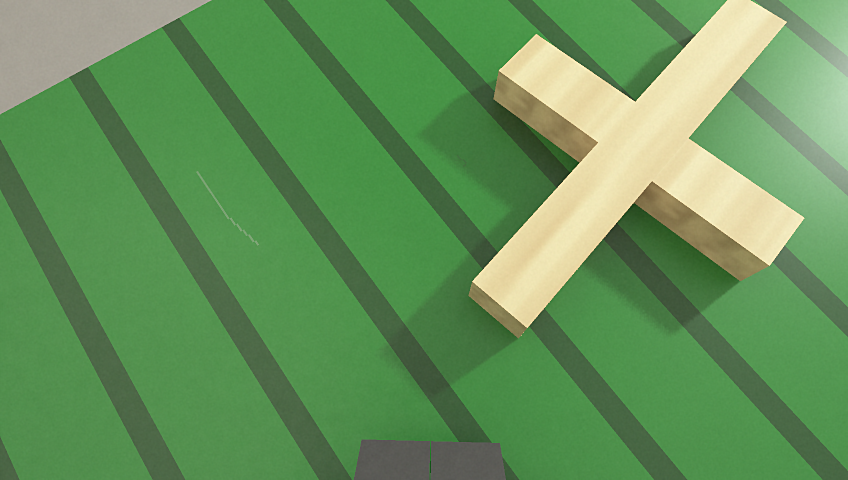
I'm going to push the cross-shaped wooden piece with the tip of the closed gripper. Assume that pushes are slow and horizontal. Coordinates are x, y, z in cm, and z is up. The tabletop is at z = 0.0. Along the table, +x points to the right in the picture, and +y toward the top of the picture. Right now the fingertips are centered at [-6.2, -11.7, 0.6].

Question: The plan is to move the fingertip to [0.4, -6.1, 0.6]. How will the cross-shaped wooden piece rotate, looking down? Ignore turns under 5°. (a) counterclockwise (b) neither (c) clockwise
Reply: a

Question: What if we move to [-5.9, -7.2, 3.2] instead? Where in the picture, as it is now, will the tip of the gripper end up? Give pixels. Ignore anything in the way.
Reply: [451, 187]

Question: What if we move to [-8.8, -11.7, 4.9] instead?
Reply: [222, 472]
